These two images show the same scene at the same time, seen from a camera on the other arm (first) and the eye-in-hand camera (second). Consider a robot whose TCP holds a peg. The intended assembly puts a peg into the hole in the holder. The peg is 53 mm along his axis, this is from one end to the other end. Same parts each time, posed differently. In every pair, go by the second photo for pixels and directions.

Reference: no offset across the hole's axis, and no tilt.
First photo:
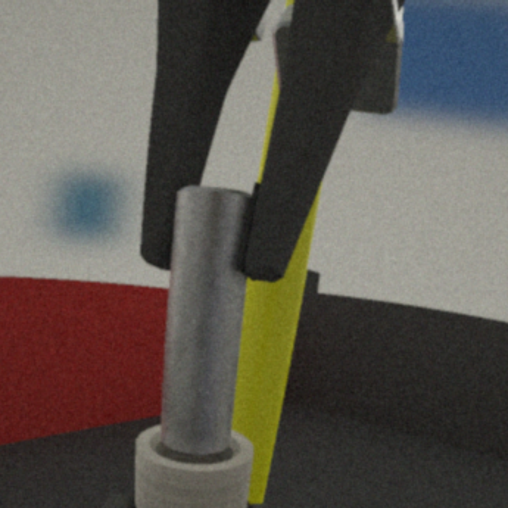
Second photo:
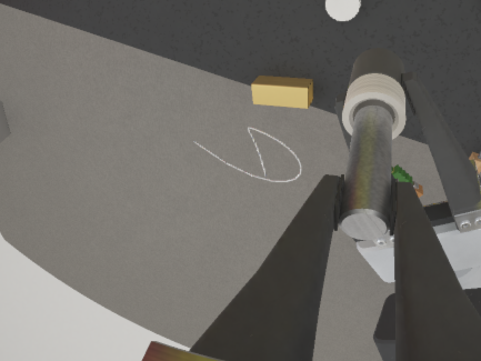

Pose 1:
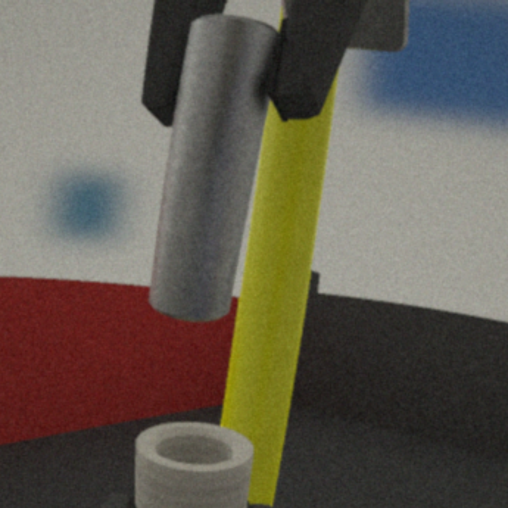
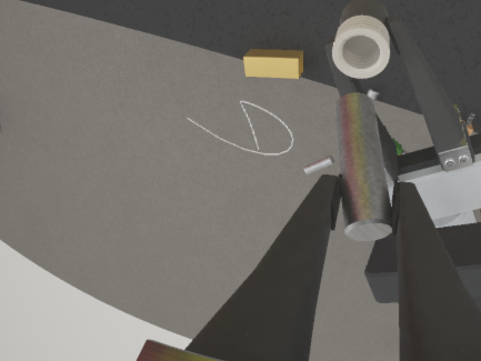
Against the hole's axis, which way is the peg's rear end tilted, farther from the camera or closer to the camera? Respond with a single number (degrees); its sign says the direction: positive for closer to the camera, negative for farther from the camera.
-8
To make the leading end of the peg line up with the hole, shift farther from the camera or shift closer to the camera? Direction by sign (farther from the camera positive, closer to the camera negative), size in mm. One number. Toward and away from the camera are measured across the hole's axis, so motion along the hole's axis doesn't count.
-6.3
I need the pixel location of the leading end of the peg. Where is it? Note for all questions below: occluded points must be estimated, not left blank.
(354, 105)

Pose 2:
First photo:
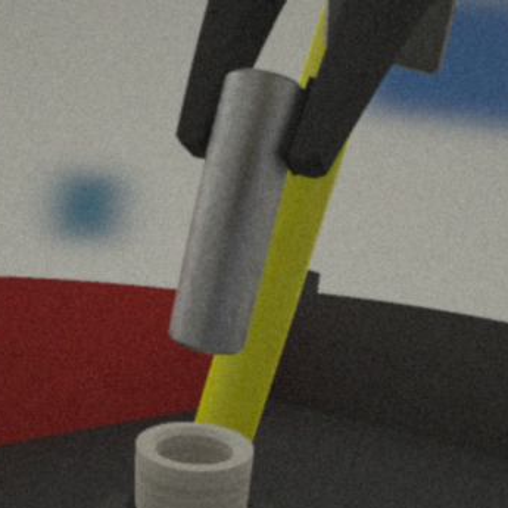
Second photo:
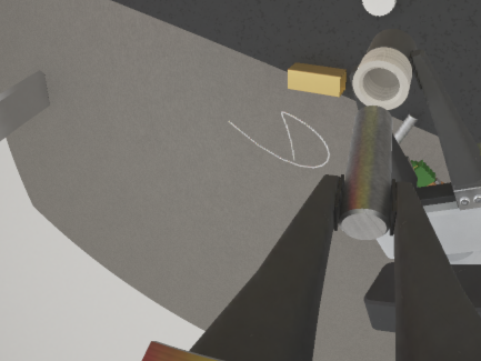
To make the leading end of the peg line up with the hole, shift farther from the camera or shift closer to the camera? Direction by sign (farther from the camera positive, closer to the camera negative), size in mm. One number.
-1.7
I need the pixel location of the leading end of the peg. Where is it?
(373, 119)

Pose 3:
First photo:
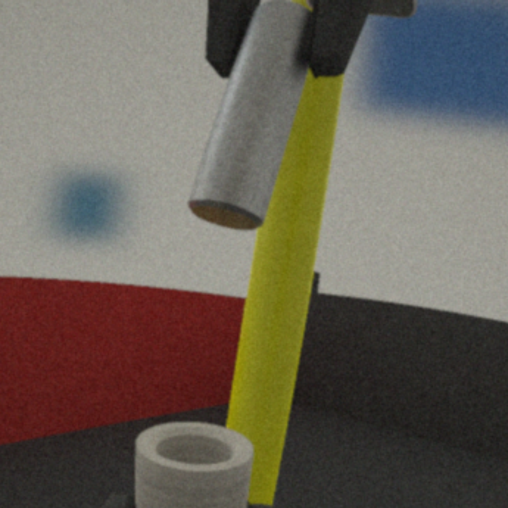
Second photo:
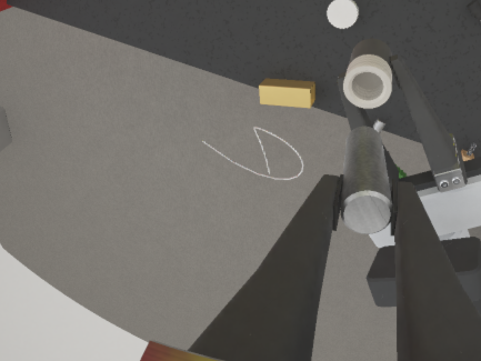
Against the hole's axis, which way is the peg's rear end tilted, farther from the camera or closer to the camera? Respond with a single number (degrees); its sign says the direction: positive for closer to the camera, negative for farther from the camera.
15
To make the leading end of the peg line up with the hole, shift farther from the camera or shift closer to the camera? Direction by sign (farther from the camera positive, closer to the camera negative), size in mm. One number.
0.4
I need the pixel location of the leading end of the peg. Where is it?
(364, 142)

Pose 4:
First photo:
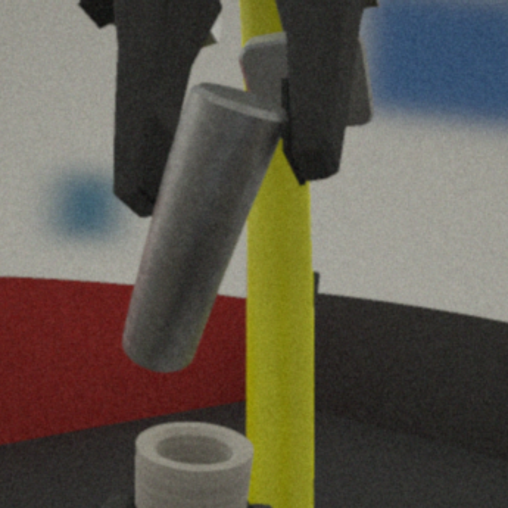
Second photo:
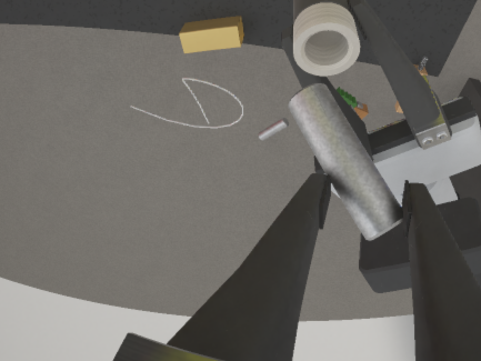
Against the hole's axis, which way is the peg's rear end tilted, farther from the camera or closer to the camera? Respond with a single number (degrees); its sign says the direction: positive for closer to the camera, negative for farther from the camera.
-22
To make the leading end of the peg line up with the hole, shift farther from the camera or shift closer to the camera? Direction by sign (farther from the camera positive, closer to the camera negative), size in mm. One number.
-2.4
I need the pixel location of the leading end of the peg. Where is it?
(306, 94)
